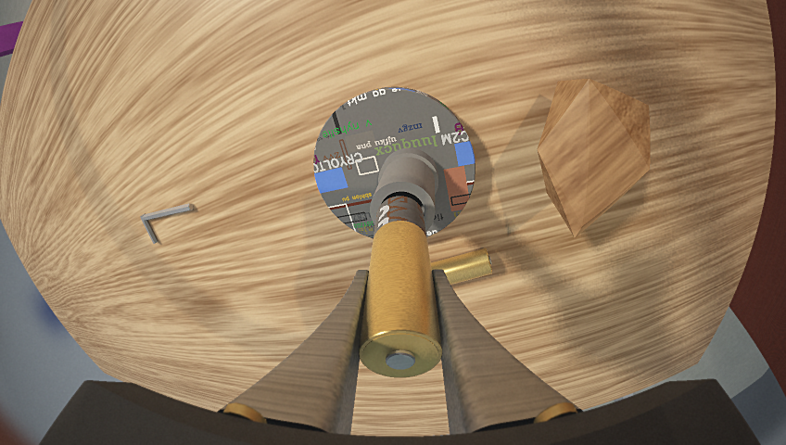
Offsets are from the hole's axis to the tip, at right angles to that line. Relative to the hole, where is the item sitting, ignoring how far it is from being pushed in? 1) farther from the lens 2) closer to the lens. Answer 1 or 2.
2
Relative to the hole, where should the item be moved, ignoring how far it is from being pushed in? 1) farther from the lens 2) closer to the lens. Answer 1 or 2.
1
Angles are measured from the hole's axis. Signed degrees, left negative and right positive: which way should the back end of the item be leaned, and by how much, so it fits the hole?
-6°
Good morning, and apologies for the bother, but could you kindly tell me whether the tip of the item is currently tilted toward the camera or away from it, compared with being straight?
Away
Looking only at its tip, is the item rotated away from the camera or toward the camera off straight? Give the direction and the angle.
Away from the camera, 2°
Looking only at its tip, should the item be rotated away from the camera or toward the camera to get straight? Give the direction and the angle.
Toward the camera, 2°
